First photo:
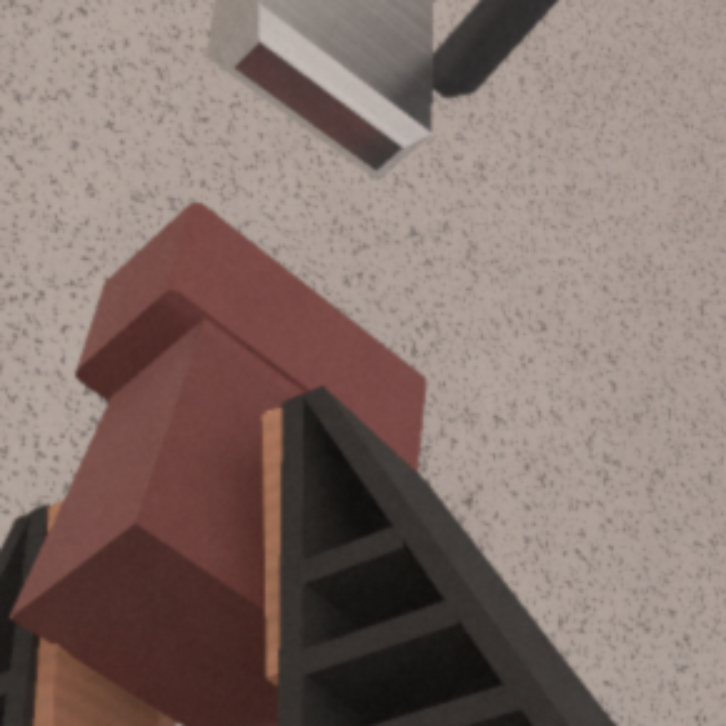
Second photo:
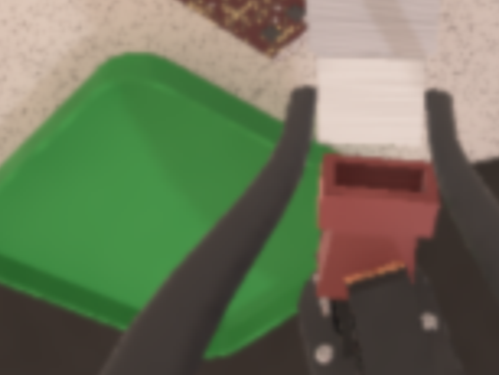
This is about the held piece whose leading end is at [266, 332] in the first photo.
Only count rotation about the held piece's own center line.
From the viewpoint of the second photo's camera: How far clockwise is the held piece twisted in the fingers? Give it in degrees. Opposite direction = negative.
15
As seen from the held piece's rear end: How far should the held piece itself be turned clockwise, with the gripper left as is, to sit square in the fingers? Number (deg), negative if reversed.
15
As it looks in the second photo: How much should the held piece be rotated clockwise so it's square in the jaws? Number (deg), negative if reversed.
-15
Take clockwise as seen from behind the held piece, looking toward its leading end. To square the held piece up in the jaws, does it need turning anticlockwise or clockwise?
Clockwise
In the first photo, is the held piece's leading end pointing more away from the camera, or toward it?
Away
